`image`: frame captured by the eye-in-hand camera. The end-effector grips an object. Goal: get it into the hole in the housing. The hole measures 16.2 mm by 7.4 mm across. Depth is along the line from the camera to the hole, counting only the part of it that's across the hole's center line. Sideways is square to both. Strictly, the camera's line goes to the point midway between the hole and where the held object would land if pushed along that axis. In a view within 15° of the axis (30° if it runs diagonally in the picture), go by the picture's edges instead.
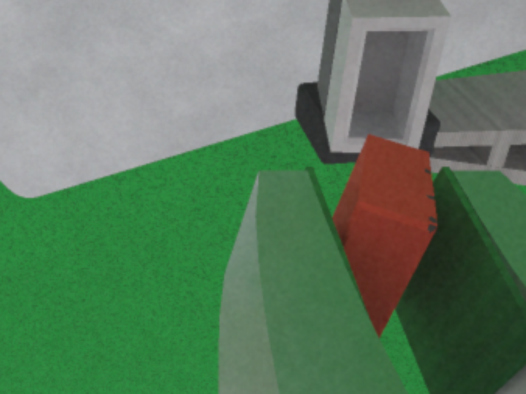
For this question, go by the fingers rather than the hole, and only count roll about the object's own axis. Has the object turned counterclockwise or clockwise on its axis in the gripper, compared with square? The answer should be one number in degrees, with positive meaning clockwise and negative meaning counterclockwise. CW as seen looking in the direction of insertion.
11.2
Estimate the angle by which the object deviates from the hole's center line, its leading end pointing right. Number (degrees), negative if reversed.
5.7
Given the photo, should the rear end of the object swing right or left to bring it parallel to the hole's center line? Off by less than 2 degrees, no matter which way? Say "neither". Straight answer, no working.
right
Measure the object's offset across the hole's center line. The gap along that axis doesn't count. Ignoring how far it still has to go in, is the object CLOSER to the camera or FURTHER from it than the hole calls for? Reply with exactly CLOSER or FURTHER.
FURTHER
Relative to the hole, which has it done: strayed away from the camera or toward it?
away
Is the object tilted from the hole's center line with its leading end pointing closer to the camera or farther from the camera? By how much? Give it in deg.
17.1 degrees farther
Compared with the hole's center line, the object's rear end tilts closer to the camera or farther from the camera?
closer
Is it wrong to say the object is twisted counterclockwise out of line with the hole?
Yes
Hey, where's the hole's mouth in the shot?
[386, 89]
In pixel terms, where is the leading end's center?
[371, 200]
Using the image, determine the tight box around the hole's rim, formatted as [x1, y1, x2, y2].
[348, 32, 429, 141]
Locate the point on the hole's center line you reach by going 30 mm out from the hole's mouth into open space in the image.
[435, 219]
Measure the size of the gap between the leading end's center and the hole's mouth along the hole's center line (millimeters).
19.4
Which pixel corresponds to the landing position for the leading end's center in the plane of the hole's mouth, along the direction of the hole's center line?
[350, 122]
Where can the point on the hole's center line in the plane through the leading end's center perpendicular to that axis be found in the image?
[415, 164]
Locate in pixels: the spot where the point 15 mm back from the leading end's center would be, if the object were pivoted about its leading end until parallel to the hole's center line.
[393, 283]
